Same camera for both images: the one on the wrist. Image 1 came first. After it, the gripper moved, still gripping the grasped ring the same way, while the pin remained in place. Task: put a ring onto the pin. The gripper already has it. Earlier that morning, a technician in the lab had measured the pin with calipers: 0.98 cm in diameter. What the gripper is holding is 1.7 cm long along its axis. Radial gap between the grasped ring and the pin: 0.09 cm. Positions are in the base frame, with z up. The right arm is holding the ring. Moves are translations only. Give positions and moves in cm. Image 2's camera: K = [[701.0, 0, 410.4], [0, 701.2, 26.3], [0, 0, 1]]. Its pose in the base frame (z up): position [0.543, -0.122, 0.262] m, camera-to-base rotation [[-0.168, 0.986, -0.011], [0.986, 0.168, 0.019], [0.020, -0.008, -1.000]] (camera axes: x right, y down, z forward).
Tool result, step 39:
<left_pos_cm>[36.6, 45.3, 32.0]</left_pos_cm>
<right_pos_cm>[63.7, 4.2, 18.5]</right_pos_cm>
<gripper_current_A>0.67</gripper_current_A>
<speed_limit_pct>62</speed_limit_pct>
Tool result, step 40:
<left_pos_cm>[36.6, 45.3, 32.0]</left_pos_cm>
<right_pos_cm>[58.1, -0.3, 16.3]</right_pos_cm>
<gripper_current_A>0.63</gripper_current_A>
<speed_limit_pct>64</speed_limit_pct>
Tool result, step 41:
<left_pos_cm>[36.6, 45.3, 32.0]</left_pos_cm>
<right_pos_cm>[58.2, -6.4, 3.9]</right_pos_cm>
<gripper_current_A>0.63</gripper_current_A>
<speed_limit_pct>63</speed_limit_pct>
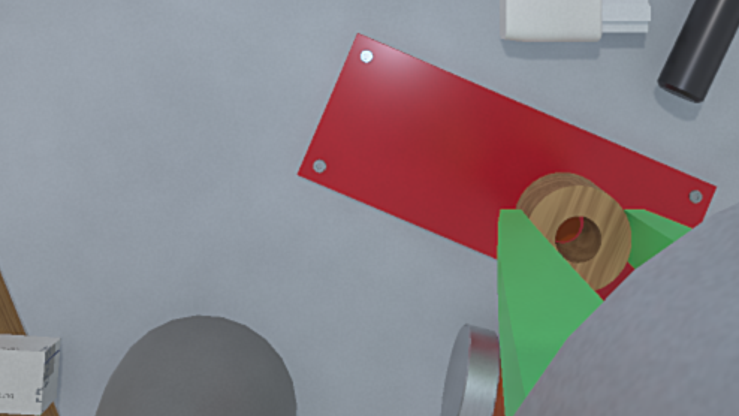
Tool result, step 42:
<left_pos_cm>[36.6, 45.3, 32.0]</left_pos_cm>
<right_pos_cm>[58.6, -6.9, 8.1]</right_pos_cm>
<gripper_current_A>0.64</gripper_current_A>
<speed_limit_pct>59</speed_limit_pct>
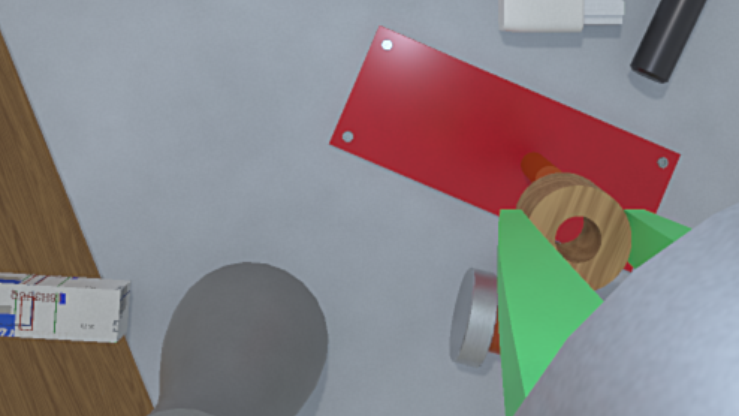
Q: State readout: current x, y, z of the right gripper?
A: [58.6, -6.9, 8.1]
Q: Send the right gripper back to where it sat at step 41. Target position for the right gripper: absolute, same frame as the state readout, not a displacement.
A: [58.2, -6.4, 3.9]
